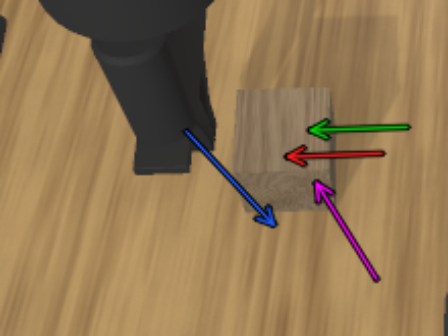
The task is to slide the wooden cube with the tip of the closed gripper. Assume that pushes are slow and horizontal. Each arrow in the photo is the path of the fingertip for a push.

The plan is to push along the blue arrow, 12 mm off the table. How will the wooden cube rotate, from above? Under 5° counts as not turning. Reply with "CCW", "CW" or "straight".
CCW
